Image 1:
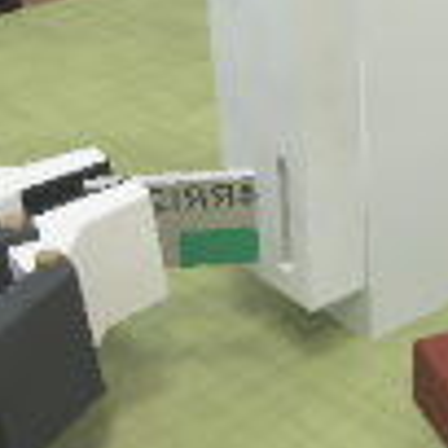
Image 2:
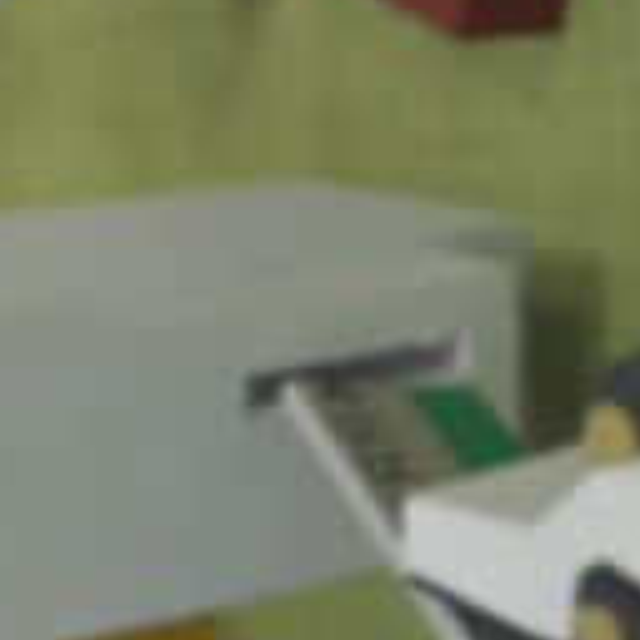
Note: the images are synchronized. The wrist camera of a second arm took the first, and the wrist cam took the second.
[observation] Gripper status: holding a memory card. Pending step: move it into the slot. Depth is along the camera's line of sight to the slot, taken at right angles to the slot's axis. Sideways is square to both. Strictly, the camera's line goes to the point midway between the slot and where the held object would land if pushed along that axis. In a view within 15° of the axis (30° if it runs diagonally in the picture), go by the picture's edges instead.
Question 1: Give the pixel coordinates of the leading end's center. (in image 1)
(257, 216)

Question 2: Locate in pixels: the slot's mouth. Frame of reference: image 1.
(282, 214)

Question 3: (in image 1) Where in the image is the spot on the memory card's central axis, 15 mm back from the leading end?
(180, 222)

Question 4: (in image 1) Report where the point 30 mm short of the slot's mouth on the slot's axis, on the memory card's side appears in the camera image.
(154, 266)

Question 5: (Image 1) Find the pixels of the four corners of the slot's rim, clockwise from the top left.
(273, 156), (284, 161), (291, 271), (281, 265)

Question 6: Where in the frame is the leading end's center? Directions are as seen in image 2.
(381, 390)

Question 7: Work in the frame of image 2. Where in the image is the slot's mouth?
(362, 374)

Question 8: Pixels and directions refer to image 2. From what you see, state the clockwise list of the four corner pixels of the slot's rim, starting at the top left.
(249, 379), (464, 337), (465, 368), (250, 413)

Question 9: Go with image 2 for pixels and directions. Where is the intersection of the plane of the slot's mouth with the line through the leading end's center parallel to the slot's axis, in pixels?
(346, 377)

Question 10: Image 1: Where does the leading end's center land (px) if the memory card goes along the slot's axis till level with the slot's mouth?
(282, 206)

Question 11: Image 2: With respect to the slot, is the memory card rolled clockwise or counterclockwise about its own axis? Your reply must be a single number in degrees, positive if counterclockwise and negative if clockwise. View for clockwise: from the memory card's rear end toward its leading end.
-16

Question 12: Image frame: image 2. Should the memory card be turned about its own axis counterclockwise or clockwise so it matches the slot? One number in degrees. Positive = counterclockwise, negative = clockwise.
16

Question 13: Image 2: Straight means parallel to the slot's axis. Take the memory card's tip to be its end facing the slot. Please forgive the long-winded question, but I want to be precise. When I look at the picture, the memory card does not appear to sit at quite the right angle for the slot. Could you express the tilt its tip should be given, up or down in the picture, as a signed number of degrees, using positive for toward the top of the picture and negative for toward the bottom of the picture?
-29°

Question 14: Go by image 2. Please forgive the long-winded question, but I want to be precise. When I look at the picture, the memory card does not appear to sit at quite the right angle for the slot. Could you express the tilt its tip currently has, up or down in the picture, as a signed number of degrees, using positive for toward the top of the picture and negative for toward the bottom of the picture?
+29°

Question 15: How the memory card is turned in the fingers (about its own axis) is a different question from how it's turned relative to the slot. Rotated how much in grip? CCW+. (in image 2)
-16°

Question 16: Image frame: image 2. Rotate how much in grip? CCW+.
+16°

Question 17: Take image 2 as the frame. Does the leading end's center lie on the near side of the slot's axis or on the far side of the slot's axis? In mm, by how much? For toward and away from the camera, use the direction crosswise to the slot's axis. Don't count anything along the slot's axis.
near side, 2 mm
